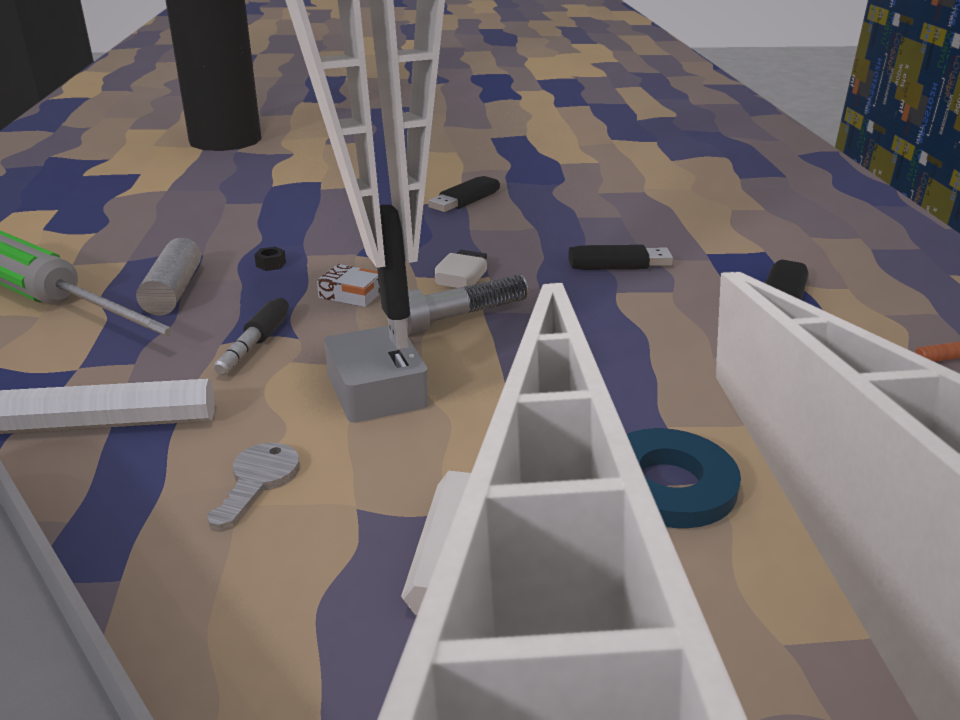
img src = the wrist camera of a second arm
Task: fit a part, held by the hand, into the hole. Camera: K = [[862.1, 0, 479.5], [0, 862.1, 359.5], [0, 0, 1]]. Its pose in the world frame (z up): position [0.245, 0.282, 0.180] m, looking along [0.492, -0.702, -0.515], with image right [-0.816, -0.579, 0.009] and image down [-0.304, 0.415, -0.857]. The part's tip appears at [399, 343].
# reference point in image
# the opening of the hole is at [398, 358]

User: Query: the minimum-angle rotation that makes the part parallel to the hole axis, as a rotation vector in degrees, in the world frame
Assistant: [-4, -7, 0]
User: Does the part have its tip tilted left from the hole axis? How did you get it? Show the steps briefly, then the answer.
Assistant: Tip at [399, 343]
30 mm back along its center line: [390, 264]
If it were straight, that would be at [395, 268]
The difference has a component of 4.7 px left
At about 2.87 px/mm, that's 4.7 / 2.87 = 1.6 mm
Its top leans asin(1.6 / 30) = 3° that way, so its tip points right
Answer: no
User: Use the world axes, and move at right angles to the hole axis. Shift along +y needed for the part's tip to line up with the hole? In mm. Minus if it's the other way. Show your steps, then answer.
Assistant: Move right ≈ -0.6 mm, along [-0.75, -0.66, 0.00]
Move farther from the camera ≈ 0.5 mm, along [0.66, -0.75, 0.00]
y: -0.6 × -0.66 + 0.5 × -0.75 = 0.0 mm
Answer: 0.0
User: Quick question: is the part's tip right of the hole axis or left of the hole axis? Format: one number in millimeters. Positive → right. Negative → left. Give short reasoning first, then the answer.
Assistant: Tip at [399, 343], hole at [398, 358]
Gap along the axis ≈ 6.9 mm
Pushed straight in, it lands at [399, 359]
Its miss has a component of 1.6 px right
Scale that way ≈ 2.71 px/mm
Offset = 1.6 / 2.71 = 0.6 mm
Answer: 0.6
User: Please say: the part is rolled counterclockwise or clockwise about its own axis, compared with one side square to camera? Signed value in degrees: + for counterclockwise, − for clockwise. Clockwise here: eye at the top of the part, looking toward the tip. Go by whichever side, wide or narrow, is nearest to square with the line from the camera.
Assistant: 11
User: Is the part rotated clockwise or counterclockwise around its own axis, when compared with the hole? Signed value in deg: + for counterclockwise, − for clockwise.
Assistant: -3
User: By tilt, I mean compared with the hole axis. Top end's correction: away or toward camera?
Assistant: toward
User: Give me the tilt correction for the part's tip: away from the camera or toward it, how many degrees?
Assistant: Away from the camera, 8°
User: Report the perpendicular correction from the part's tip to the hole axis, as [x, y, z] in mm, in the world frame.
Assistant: [0.8, 0.0, 0.0]
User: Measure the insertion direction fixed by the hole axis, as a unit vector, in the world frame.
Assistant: [0.00, 0.00, -1.00]
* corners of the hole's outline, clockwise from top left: [387, 351], [399, 349], [409, 365], [396, 368]
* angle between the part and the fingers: 0 deg
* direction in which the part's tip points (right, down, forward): [0.06, 0.91, 0.40]
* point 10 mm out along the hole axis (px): [397, 335]
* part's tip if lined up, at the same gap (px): [397, 342]
